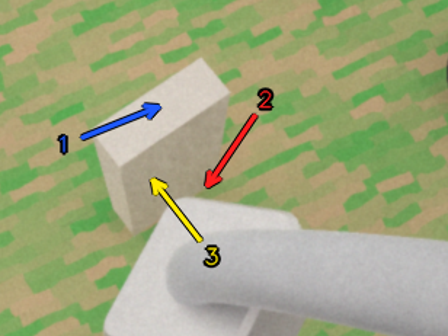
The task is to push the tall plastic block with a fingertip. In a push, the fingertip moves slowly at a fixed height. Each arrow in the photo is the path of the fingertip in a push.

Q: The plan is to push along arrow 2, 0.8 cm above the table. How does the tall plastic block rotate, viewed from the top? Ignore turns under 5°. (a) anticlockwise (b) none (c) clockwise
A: c
